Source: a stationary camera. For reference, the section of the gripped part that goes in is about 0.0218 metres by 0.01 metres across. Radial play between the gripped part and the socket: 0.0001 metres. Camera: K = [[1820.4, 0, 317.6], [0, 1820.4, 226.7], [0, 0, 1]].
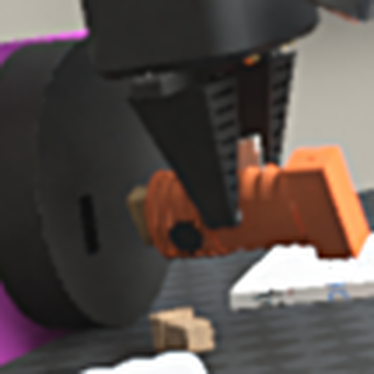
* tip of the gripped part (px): [141, 217]
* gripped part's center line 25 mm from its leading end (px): [200, 213]
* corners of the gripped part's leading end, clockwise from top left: [136, 186], [155, 232], [145, 247], [125, 201]
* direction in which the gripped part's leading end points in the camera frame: [-0.90, 0.05, 0.44]
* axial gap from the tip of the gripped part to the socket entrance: 1.38 cm
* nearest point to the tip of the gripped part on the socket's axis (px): [123, 222]
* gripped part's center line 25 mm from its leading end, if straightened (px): [202, 212]
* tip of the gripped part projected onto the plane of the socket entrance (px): [107, 219]
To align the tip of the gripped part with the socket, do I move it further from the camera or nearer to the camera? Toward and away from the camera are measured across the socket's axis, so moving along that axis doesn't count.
nearer
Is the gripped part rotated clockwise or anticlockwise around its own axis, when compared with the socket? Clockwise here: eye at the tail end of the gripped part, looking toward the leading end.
anticlockwise
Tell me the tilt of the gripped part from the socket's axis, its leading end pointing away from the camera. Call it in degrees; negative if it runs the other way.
4.0
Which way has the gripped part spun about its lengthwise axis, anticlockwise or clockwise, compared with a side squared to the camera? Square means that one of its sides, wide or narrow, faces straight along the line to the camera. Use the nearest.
anticlockwise
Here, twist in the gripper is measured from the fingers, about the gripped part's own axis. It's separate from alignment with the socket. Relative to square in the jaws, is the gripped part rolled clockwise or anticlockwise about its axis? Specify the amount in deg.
Can't tell exactly from this view: somewhere between 18.0° anticlockwise and 46.0° anticlockwise. I'd look again from closer, or from another side.
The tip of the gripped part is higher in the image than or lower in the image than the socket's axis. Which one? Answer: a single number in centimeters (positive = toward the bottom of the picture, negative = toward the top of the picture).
-0.15
